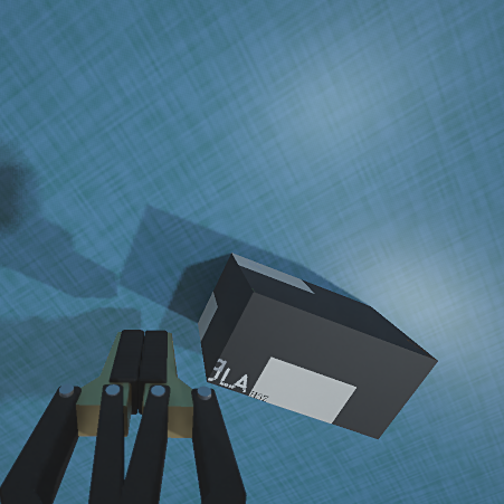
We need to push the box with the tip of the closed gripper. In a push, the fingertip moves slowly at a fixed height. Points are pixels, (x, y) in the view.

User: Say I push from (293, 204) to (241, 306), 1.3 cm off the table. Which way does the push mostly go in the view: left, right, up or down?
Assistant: down

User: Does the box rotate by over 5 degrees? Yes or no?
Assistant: Yes
